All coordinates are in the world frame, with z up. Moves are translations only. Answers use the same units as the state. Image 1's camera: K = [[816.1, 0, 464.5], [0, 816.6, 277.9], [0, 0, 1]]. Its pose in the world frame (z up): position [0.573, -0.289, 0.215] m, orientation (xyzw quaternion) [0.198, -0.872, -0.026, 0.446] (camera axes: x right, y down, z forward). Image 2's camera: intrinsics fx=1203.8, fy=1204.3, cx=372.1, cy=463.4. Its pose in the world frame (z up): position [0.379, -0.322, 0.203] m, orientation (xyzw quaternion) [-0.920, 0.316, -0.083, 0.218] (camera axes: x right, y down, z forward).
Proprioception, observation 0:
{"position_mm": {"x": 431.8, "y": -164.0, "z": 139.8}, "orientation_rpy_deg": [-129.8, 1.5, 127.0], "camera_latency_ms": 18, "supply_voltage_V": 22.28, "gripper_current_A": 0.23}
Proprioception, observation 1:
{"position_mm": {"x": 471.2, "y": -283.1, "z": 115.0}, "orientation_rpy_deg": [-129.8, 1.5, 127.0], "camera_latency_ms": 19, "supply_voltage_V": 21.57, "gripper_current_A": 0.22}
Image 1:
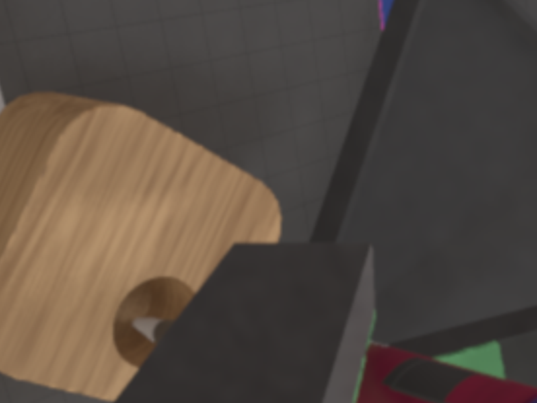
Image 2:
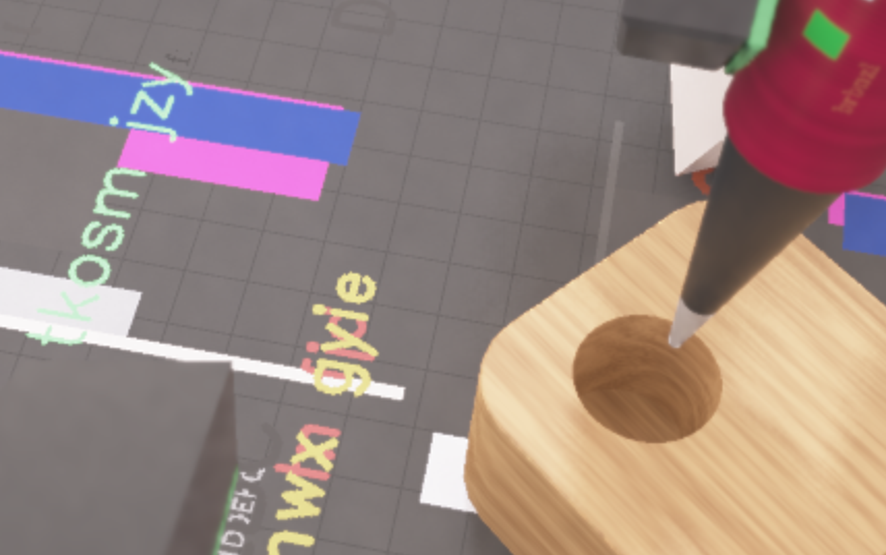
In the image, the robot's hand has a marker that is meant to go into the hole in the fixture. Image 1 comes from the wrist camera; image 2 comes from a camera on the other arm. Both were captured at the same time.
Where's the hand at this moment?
{"x": 471.2, "y": -283.1, "z": 115.0}

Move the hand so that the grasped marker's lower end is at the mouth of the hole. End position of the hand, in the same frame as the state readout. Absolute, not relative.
{"x": 465.2, "y": -284.3, "z": 113.1}

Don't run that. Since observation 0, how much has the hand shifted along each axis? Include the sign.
{"x": 39.4, "y": -119.1, "z": -24.8}

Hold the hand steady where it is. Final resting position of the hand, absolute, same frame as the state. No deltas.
{"x": 471.2, "y": -283.1, "z": 115.0}
